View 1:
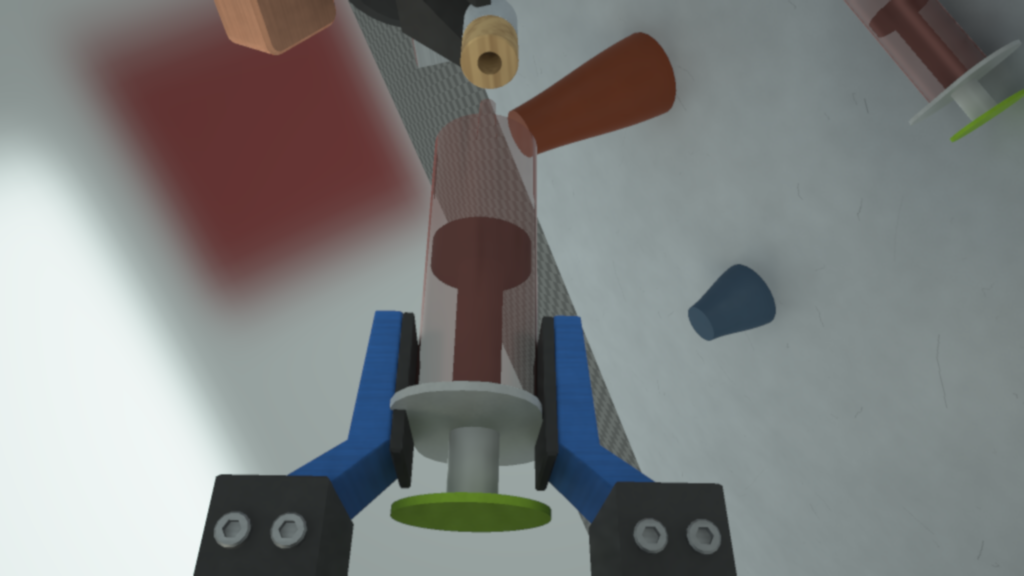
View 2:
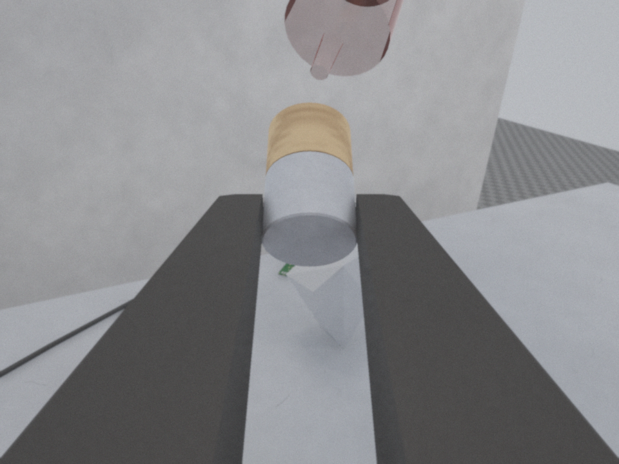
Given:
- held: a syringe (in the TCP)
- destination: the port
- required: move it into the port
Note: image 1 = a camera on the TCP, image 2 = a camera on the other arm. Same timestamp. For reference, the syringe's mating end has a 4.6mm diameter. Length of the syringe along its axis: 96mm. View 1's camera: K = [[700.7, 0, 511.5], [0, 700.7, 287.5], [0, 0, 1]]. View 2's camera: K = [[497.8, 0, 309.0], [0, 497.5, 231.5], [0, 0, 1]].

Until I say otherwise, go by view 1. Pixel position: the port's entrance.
[489, 63]
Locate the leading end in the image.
[487, 104]
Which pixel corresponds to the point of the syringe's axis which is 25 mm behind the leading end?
[484, 189]
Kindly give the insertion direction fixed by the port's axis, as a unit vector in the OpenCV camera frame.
[-0.01, -0.71, 0.71]
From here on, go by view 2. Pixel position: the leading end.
[319, 72]
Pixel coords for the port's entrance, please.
[309, 133]
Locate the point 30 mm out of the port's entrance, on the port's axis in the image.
[309, 35]
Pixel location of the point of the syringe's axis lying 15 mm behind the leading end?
[338, 27]
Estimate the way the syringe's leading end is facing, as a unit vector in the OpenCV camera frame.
[-0.28, 0.81, -0.51]
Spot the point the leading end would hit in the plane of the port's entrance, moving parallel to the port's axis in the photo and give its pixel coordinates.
[320, 131]
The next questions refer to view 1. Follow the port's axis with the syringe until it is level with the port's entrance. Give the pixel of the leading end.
[488, 70]
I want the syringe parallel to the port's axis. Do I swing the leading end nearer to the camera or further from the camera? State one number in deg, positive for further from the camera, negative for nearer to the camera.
17
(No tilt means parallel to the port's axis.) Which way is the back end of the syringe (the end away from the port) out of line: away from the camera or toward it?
Away from the camera
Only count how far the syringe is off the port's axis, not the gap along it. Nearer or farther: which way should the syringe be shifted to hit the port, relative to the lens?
Nearer
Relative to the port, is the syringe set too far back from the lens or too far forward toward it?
Too far back from the lens, 1.9 mm.
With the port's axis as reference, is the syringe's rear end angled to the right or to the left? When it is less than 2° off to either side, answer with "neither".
neither
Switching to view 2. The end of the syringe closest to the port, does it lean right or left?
It leans left.
